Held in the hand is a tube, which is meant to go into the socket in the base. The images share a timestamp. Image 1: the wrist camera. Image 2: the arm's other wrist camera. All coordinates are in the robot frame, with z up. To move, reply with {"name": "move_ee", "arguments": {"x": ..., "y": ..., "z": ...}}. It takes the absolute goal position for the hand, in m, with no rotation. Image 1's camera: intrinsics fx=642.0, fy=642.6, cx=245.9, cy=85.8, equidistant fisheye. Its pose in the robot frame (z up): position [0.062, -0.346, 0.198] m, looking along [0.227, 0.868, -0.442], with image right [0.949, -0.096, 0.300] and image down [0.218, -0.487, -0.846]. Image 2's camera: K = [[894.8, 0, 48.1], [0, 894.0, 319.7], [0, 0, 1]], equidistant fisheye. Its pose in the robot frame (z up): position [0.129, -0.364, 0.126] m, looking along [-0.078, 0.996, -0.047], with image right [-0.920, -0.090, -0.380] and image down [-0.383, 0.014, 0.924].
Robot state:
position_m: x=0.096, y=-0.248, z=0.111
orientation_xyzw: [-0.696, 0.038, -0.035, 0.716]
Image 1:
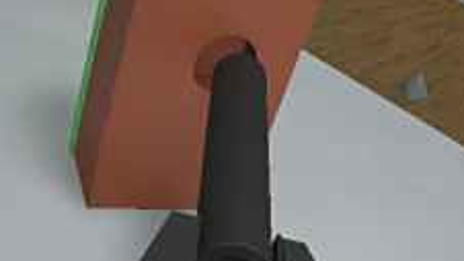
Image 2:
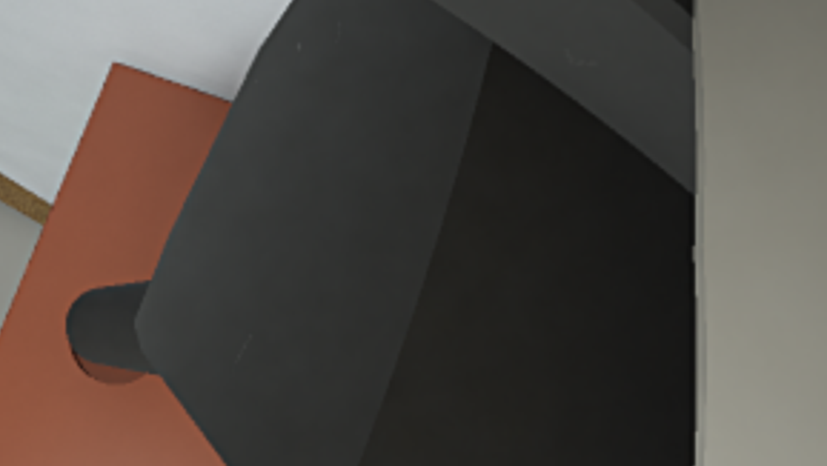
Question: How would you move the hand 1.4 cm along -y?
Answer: {"name": "move_ee", "arguments": {"x": 0.096, "y": -0.262, "z": 0.111}}
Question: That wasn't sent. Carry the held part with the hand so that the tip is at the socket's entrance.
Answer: {"name": "move_ee", "arguments": {"x": 0.092, "y": -0.243, "z": 0.112}}
